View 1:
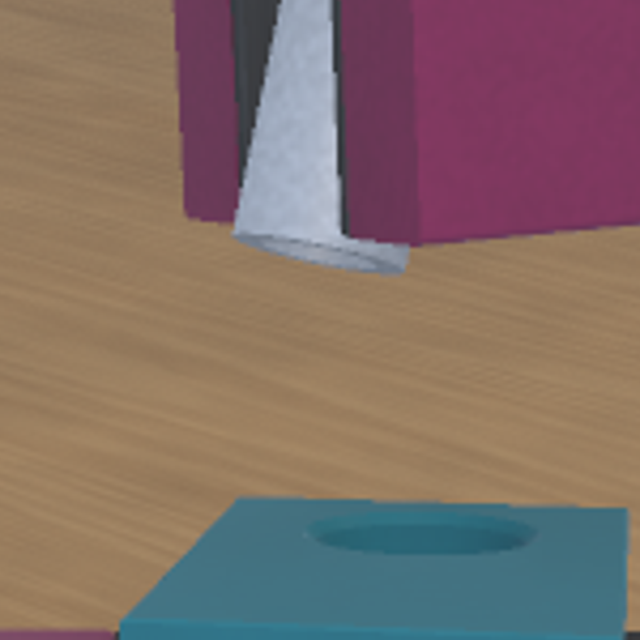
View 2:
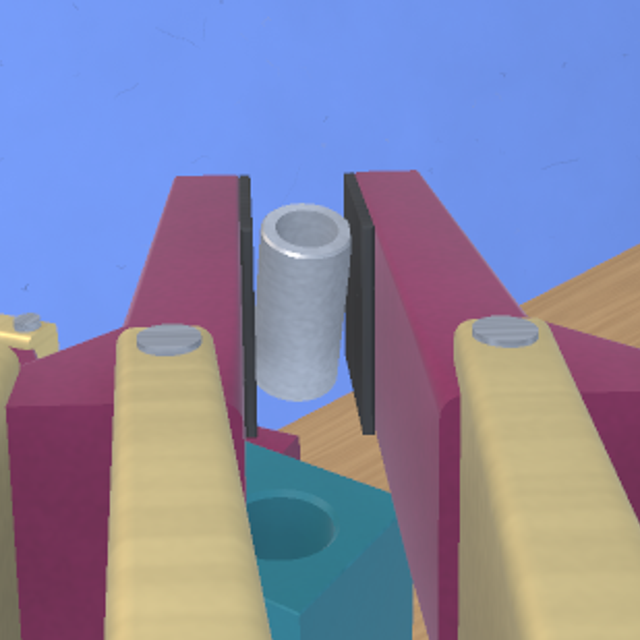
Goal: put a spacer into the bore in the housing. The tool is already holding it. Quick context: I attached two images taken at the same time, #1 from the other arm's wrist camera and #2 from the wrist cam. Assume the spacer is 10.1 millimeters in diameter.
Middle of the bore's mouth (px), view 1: (421, 532)
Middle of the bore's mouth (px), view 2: (279, 523)
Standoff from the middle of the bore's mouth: 16 mm
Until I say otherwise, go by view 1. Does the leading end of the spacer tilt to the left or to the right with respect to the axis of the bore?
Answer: Left
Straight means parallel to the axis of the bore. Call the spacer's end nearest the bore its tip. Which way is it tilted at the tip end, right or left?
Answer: left
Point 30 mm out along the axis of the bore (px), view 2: (274, 283)
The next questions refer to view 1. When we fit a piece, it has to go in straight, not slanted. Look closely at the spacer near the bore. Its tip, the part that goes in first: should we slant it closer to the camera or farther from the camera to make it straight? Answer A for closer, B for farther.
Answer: B
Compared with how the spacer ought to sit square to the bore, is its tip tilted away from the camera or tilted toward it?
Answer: Toward it
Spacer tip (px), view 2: (294, 370)
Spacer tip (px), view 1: (318, 254)
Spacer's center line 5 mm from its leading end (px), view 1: (336, 169)
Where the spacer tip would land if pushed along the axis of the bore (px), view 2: (296, 493)
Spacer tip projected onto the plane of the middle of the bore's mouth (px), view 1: (315, 534)
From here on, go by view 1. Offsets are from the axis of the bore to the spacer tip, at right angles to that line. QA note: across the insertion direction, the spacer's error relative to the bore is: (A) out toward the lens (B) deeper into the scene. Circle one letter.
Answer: A
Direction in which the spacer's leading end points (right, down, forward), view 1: [-0.20, 0.98, -0.01]
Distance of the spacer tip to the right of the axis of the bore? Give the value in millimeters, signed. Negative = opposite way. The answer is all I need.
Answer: -6
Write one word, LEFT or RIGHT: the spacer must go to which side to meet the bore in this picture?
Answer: RIGHT
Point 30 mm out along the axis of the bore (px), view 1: (430, 12)
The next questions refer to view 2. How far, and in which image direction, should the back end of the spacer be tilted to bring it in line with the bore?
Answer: 5° to the left
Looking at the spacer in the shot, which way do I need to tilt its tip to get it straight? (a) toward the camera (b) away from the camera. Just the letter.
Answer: a
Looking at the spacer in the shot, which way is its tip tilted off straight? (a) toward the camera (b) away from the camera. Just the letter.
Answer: b
